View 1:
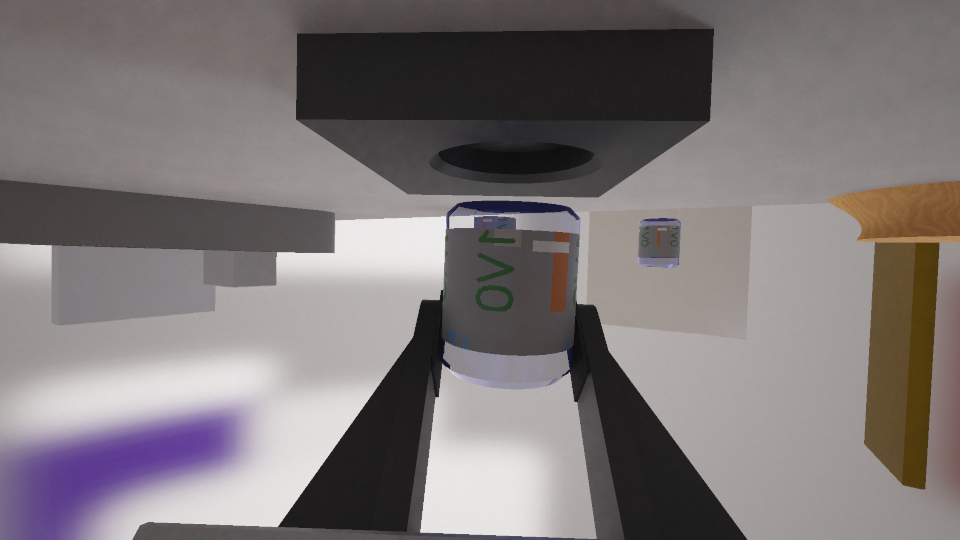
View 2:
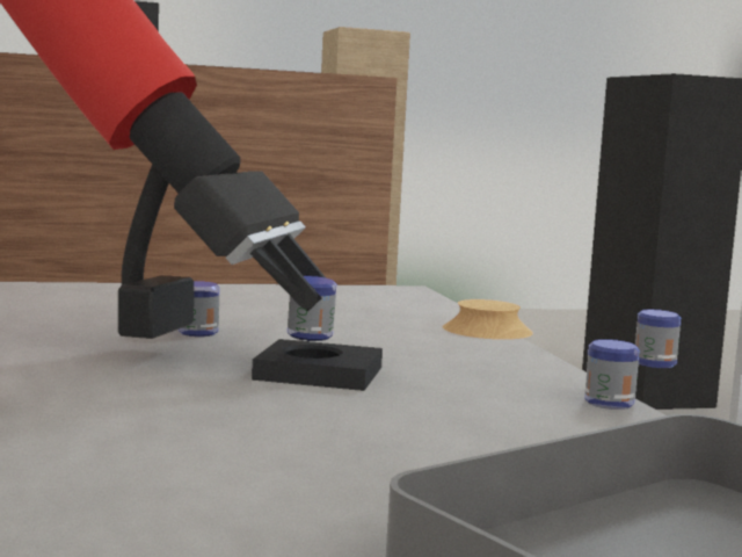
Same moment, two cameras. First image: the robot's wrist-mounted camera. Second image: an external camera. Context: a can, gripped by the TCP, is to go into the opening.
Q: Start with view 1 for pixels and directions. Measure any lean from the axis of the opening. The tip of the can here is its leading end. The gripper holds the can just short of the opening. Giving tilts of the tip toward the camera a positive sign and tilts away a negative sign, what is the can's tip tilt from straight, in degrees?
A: +2°

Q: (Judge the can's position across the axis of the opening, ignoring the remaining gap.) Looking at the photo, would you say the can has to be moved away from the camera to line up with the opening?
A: Yes

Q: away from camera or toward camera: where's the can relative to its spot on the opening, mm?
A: toward camera, 2.3 mm

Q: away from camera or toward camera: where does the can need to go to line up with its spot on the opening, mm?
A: away from camera, 2.3 mm
